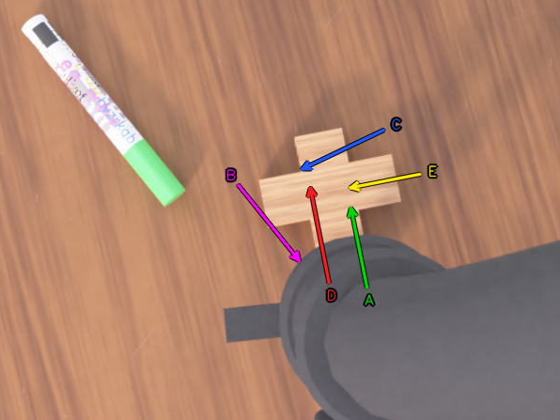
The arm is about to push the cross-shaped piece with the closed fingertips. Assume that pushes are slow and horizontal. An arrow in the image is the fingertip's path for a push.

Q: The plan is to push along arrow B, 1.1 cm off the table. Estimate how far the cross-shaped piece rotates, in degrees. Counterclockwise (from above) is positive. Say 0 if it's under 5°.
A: 25
